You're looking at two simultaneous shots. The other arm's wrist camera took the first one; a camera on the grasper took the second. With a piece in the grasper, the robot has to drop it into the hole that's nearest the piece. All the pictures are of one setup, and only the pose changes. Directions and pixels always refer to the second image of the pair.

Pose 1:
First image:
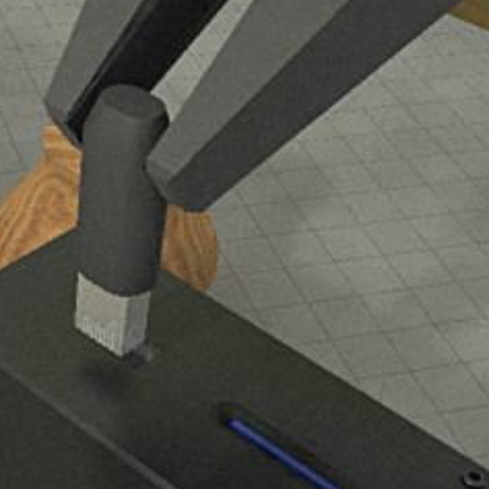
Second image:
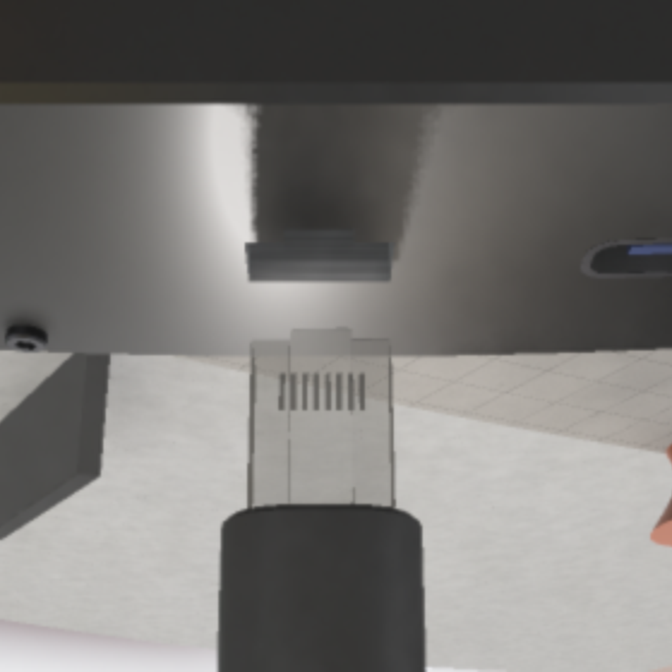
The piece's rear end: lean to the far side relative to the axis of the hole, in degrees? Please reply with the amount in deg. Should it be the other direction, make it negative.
0
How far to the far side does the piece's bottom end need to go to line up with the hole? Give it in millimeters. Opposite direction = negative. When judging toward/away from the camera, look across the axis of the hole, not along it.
-5.3
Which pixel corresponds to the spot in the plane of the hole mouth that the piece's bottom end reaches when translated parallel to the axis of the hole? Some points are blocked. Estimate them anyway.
(321, 290)

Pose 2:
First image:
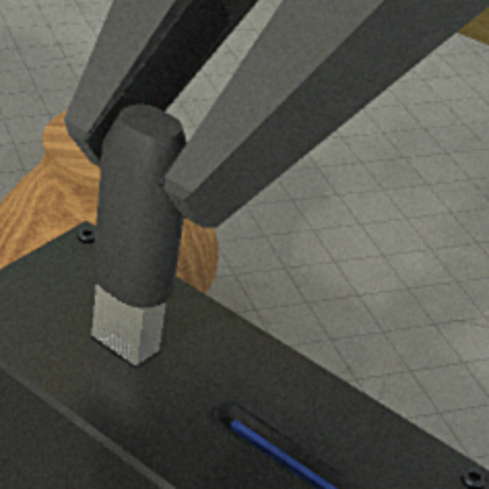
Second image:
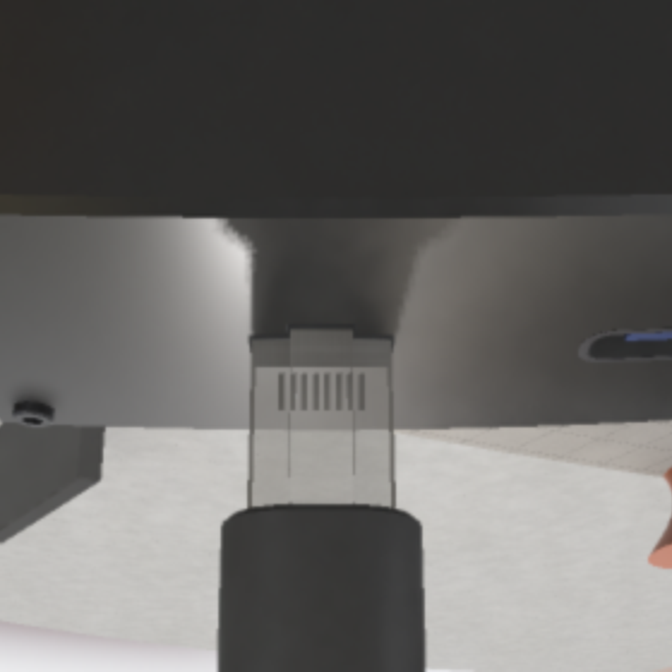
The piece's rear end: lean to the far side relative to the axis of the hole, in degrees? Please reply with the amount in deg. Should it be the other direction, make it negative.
0
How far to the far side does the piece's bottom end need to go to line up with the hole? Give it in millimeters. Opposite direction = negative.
0.0
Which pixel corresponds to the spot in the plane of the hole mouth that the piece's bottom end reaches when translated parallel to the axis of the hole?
(321, 351)

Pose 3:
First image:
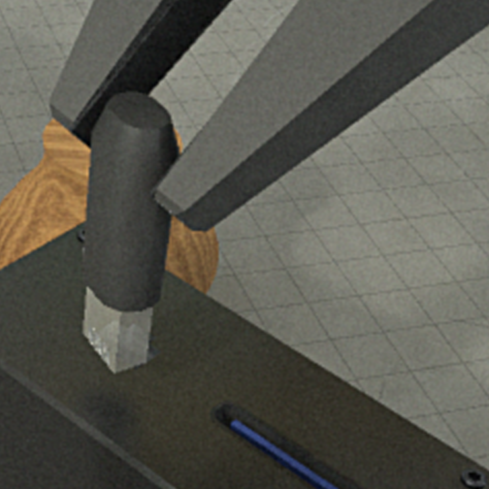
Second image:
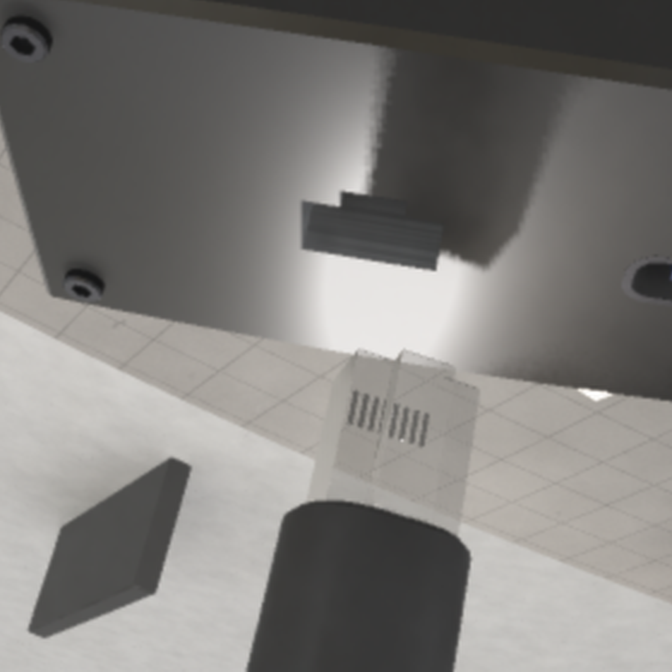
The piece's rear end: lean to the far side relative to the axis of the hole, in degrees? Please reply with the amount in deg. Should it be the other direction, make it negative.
0
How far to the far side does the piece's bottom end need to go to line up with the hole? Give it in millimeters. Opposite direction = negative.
-9.4
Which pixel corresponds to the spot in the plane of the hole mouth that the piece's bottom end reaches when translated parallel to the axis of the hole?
(420, 306)

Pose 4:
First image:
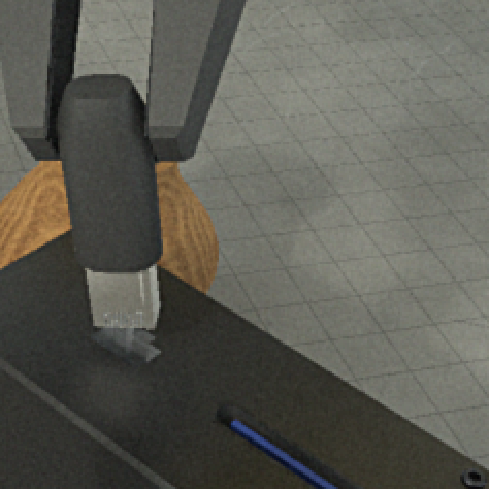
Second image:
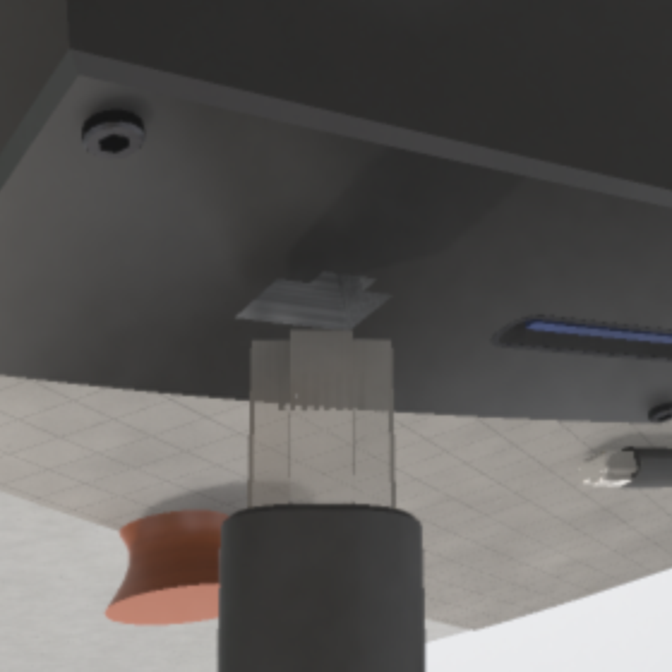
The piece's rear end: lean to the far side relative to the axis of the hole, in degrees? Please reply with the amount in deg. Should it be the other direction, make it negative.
0
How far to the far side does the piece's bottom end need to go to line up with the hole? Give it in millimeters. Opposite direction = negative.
+1.8
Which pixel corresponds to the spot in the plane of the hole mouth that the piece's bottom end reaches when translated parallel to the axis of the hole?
(310, 298)

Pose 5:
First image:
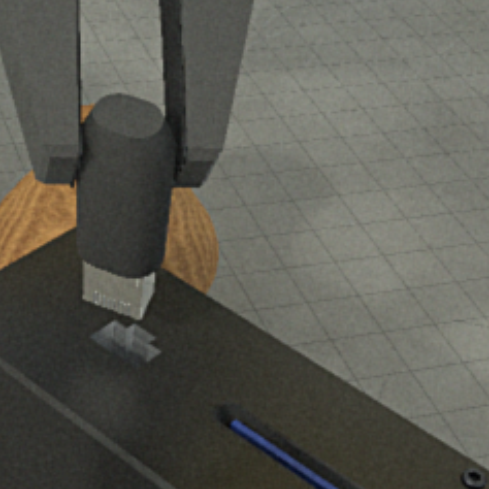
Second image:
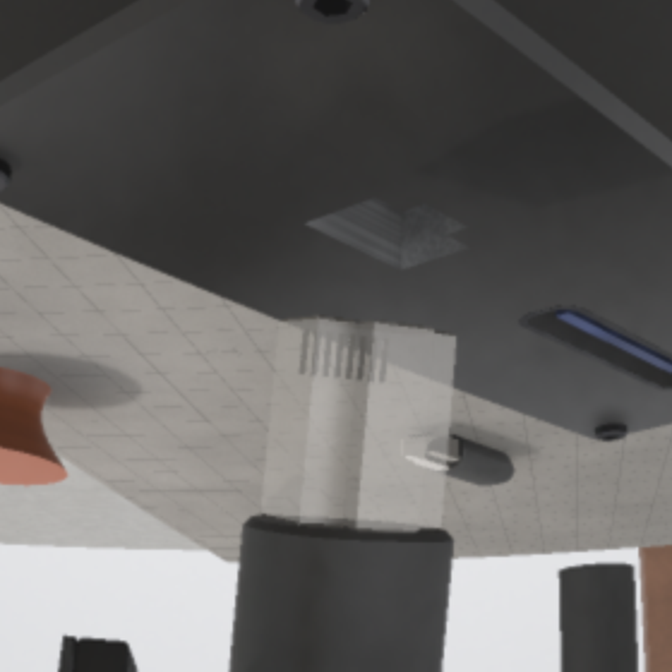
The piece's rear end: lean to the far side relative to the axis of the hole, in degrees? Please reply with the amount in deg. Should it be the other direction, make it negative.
+15
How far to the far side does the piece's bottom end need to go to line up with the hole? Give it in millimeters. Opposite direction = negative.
+3.5
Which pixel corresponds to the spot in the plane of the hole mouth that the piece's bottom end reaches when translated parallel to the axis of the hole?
(368, 217)

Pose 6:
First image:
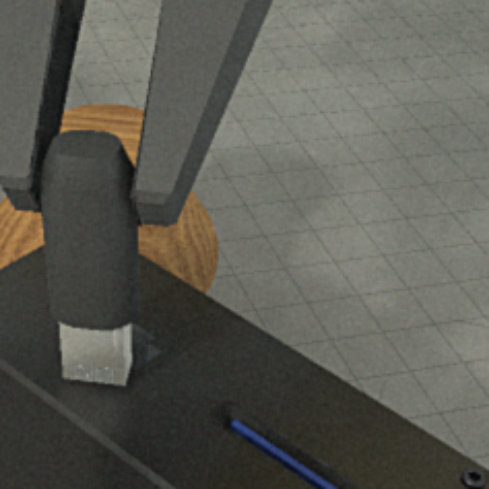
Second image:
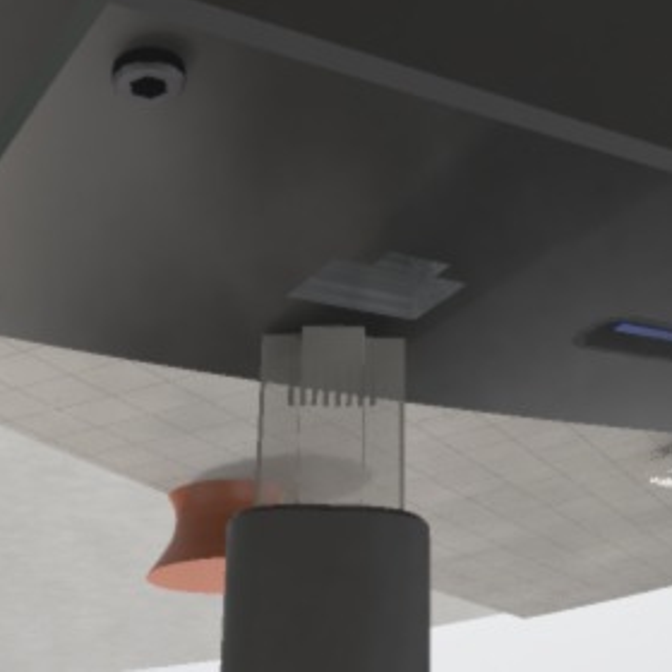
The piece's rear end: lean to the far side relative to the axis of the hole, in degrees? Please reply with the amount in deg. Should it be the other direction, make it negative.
+1
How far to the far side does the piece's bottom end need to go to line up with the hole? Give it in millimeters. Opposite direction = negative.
-9.2
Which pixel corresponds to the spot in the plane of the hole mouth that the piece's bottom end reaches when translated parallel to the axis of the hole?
(332, 341)
